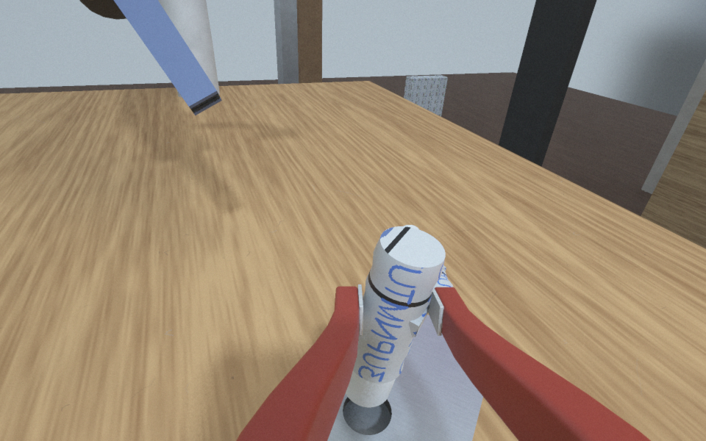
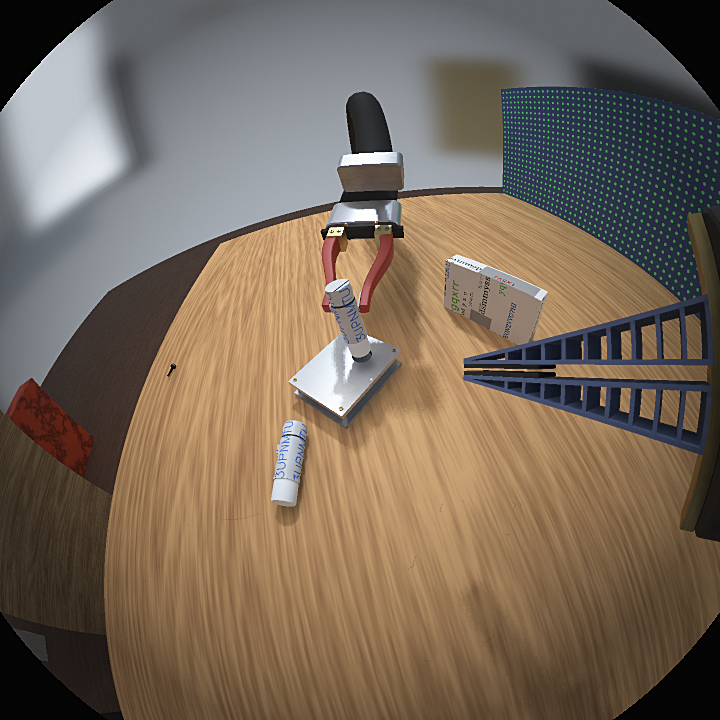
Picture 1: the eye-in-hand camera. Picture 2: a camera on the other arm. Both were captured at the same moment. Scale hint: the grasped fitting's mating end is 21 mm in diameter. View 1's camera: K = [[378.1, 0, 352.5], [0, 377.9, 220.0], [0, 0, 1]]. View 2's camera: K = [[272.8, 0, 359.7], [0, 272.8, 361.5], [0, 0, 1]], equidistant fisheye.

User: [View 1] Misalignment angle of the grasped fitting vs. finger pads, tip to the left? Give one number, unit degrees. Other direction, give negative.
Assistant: 10
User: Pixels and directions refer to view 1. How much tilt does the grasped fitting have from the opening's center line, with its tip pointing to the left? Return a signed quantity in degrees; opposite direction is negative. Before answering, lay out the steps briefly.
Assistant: Tip at (365,384)
50 mm back along its center line: (393,301)
If it were straight, that would be at (374,297)
The difference has a component of 19.4 px to the right
At about 2.83 px/mm, that's 19.4 / 2.83 = 6.9 mm
Its rear end leans asin(6.9 / 50) = 8° that way, so its tip points to the left
Final answer: 8
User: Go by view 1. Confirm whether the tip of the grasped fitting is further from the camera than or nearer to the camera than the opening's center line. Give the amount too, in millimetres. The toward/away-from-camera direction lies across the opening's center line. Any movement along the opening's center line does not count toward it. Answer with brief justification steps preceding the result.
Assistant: View 1: tip at (365,384), opening at (367,410)
View 2: tip at (360,350), opening at (361,355)
Let g be the gap along the axis, d the offset away from view 1's camera, and s the offset to the right in view 1
s ≈ -1.9 mm
In view 1 it looks 9.6 mm out along the axis: 0.53 g + 0.85 d + 0.01 s = 9.6
In view 2 it looks 4.7 mm out along the axis: 0.72 g - 0.63 d + 0.3 s = 4.7
Solving: g = 11.1 mm, d = 4.4 mm
Final answer: Further, 4.4 mm
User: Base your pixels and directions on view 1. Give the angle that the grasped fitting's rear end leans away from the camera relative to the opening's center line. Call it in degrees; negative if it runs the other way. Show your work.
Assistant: Tip at (365,384)
50 mm back along its center line: (393,301)
If it were straight, that would be at (374,297)
The difference has a component of 0.7 px nearer to the camera
At about 1.94 px/mm, that's 0.7 / 1.94 = 0.4 mm
Its rear end leans asin(0.4 / 50) = 0° that way
Final answer: 0
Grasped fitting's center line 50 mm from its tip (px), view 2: (345,309)
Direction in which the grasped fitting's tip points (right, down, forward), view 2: [0.27, 0.70, 0.66]
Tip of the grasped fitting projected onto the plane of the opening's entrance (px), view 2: (362,358)
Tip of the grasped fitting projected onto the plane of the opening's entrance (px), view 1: (364,400)
